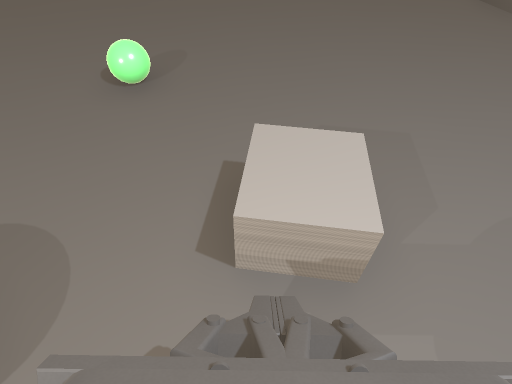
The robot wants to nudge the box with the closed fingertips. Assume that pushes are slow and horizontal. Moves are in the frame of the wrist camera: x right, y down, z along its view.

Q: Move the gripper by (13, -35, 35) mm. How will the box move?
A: It slides along with almost no turn.

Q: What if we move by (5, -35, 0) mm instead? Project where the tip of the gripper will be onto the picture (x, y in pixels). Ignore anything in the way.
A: (287, 223)

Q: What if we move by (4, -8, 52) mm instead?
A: (275, 261)

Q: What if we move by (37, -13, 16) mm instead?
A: (352, 268)

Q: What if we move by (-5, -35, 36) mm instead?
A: (259, 217)

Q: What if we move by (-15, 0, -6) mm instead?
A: (236, 316)

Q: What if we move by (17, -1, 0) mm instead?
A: (316, 307)

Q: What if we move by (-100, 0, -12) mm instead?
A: (5, 323)

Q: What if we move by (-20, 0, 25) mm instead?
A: (231, 290)
